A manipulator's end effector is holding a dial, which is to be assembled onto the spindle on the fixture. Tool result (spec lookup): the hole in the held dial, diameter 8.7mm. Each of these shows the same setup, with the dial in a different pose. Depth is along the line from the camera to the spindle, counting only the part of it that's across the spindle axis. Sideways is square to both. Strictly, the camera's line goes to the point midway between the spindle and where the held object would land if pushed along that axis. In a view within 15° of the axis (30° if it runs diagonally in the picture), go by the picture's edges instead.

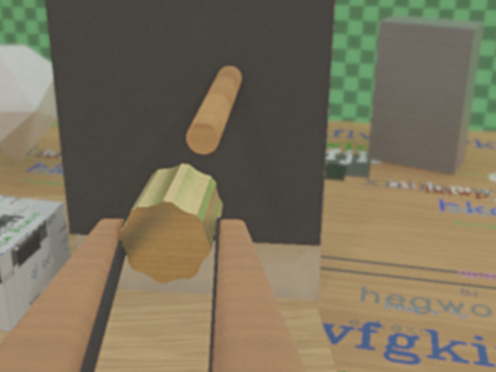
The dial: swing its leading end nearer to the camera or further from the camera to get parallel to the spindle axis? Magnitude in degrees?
0°

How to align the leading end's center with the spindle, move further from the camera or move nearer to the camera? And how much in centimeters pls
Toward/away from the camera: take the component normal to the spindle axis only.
further, 0.30 cm

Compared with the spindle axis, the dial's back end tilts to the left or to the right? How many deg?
0°

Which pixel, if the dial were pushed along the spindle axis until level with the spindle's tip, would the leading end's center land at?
(212, 130)

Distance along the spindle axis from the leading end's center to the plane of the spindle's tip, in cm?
4.47 cm

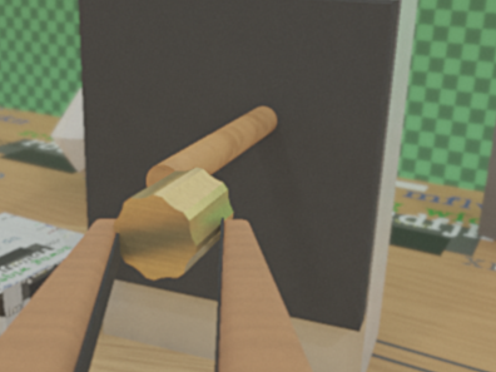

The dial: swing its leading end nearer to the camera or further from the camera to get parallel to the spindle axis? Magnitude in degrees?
0°

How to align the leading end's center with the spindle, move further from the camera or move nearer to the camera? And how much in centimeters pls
further, 0.90 cm

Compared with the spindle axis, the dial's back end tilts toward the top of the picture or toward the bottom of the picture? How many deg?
0°

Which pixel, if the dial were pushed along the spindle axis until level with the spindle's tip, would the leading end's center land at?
(214, 190)

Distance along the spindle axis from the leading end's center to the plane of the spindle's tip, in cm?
0.96 cm

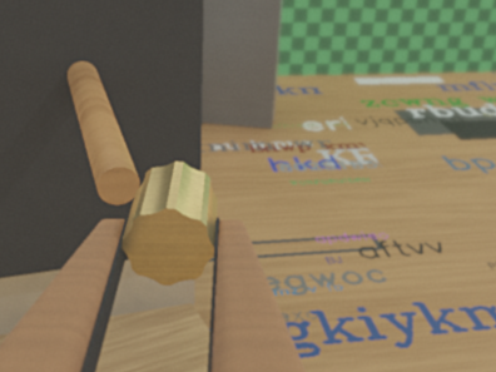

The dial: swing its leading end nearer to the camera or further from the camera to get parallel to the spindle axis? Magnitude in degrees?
nearer, 6°

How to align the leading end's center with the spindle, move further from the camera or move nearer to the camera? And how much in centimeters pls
nearer, 0.30 cm

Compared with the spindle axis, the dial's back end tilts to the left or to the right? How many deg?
left, 17°

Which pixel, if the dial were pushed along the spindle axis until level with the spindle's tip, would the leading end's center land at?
(168, 180)

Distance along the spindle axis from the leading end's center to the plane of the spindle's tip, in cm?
0.71 cm
